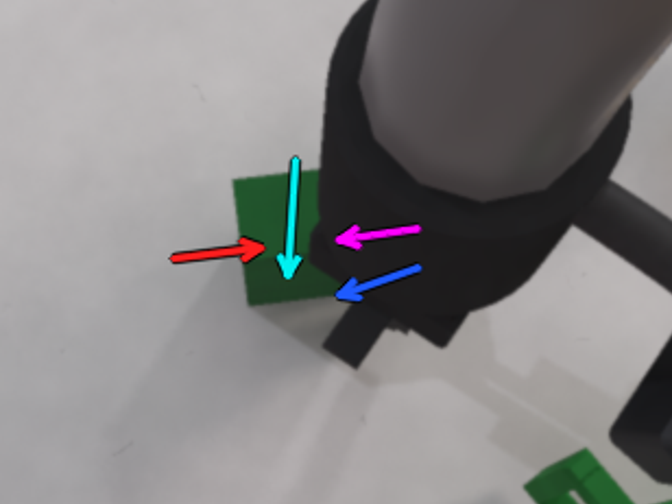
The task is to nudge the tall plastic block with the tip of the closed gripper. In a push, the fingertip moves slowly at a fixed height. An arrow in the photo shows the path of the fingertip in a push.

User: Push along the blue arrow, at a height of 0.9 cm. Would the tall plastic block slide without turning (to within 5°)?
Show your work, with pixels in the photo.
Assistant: The push goes from [418, 267] to [339, 295].
In the photo, it goes mostly left.
The center of mass is at [303, 239]. Projected to the push's height, it's at [302, 256].
The push's line passes below the center of mass.
Pushing left, below the center of mass, turns it clockwise.
Answer: No.
